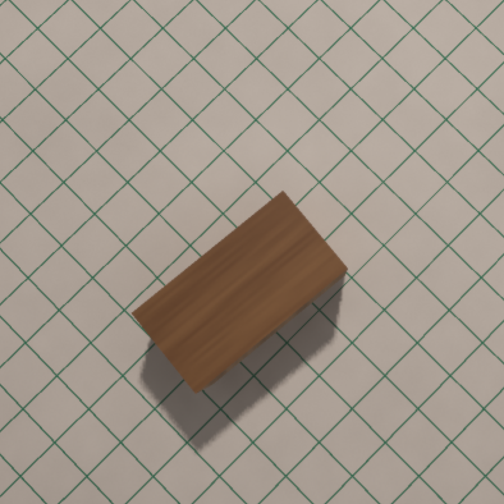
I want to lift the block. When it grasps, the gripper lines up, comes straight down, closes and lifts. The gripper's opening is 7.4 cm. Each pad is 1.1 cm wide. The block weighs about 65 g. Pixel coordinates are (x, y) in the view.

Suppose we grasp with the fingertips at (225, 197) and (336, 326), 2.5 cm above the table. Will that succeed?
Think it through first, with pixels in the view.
Way in: clear.
The fingers overlap it by 0.6 cm from their tips.
Width at the pads: 4.2 cm
Once gripped, the pads press on it head-on.
Weight: about 65 g
Center of mass: (245, 292), 2.1 cm horizontally from the middle of where it's gripped
The pads can hold that.
Answer: Yes.
